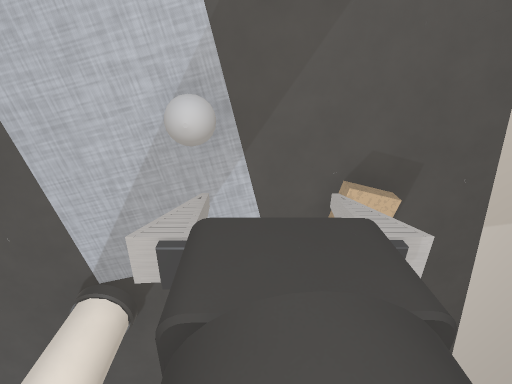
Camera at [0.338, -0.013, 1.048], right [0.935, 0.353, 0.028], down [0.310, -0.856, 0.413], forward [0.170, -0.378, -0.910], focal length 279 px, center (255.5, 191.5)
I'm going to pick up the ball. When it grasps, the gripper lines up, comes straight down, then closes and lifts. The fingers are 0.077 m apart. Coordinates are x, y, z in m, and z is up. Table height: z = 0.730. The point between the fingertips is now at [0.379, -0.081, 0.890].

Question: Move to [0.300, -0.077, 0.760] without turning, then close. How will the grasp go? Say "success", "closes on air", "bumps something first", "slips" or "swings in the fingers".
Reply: success

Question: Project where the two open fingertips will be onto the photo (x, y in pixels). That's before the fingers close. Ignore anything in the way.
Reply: [150, 115] and [227, 116]

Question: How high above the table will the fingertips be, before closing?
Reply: 0.030 m

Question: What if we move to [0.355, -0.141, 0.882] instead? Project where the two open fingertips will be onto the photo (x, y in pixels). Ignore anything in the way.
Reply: [155, 254] and [261, 254]

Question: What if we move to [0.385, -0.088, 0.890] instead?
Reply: [216, 212] and [335, 212]
